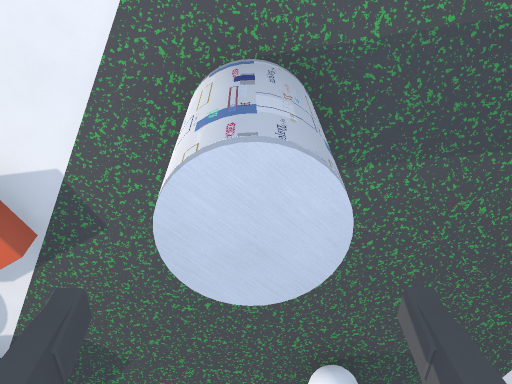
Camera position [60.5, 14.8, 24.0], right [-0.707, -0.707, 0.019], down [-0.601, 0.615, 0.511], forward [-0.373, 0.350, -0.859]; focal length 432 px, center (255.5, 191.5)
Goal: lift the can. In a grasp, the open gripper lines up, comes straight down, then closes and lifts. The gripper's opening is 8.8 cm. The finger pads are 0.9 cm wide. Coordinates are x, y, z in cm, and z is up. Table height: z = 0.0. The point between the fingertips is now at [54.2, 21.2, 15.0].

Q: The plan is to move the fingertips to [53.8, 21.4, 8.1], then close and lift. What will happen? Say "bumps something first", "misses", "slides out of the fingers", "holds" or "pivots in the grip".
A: holds

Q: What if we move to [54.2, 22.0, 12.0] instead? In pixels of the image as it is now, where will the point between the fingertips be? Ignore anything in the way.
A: [230, 251]

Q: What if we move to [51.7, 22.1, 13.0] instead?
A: [281, 309]
